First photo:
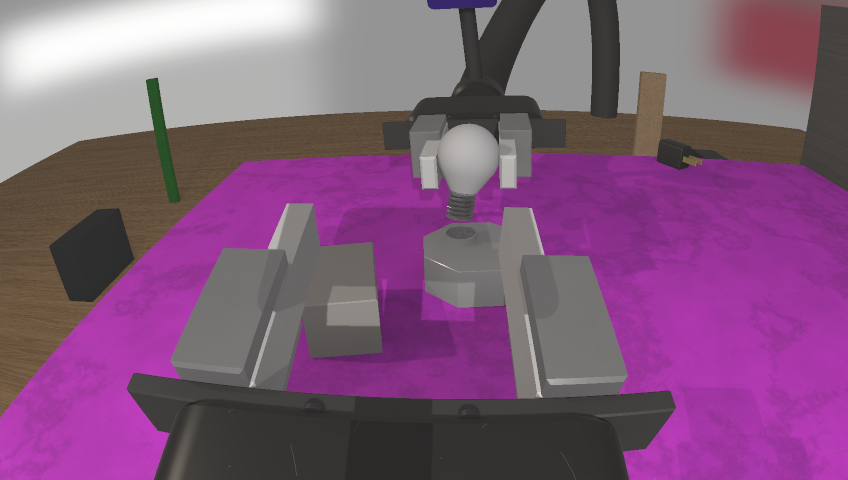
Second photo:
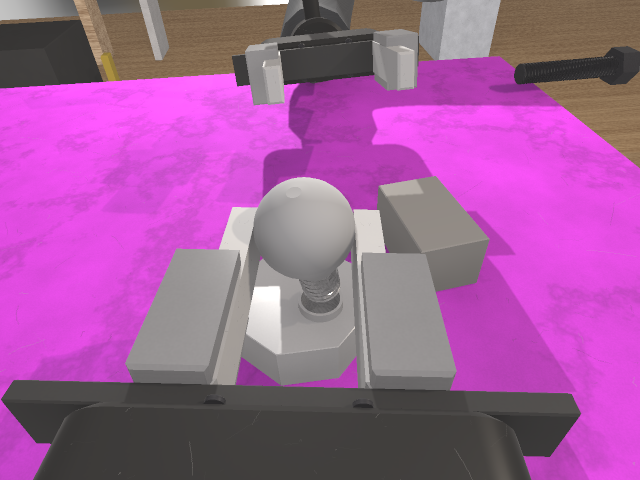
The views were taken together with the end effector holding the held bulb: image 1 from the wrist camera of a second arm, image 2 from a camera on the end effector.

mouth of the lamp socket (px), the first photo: (460,232)
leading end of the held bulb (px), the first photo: (459,217)
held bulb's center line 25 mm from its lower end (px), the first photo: (465,177)
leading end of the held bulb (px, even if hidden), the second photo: (322,287)
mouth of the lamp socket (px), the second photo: (320,298)
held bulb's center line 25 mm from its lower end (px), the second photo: (311,251)
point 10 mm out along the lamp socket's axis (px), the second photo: (319,282)
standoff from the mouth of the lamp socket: 0.0093 m
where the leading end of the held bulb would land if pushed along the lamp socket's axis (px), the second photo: (322,301)
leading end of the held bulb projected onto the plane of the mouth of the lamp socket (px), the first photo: (459,231)
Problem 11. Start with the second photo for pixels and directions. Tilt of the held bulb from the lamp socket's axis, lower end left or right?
right
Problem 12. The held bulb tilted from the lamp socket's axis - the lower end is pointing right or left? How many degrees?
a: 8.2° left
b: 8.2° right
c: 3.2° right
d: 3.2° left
b
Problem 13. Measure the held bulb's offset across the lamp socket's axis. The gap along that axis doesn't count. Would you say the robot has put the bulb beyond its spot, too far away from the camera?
No
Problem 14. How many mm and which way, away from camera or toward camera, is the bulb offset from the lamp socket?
1.8 mm toward the camera.
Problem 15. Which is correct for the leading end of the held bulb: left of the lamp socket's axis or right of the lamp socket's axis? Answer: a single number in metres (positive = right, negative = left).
0.0009
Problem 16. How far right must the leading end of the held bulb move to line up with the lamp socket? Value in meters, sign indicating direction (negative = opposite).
-0.0009
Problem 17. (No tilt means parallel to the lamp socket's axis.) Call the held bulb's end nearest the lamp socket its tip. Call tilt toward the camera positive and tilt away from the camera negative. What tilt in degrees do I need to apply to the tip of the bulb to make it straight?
+8.7°
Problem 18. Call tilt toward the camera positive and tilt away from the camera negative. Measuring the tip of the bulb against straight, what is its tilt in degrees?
-8.7°
